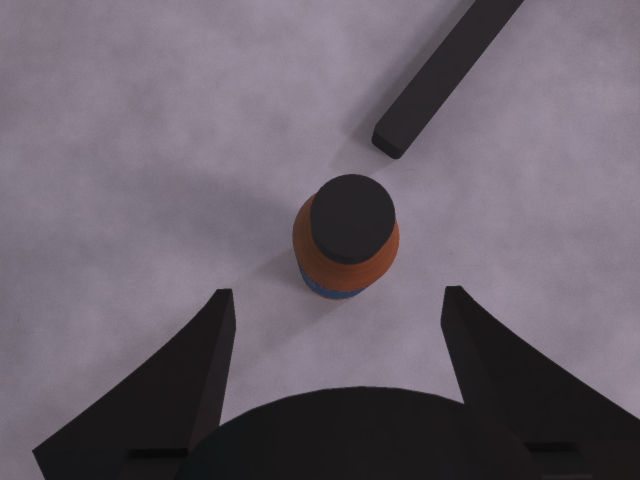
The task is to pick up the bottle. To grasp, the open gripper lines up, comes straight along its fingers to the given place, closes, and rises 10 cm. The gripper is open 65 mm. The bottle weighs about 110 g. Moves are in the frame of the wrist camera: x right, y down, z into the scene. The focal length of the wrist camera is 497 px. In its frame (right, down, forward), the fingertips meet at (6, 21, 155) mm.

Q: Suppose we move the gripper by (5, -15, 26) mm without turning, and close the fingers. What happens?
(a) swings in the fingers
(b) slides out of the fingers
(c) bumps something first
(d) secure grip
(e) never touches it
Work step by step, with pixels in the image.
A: Open fingertips: (259, 255) and (438, 252)
Their height above the table: 106 mm
Way in: clear.
The fingers overlap it by 15 mm from their tips.
Width at the pads: 25 mm
Once gripped, the pads press on it about 20° from head-on.
Weight: about 110 g
Center of mass: (341, 248)
The pads can hold that.
Answer: d

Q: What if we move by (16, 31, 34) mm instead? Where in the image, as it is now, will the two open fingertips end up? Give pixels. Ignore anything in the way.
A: (292, 375) and (462, 372)

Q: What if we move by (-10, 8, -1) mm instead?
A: (201, 333) and (411, 330)

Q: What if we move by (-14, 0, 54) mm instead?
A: (224, 289) and (378, 287)

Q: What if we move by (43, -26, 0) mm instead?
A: (371, 224) and (579, 221)
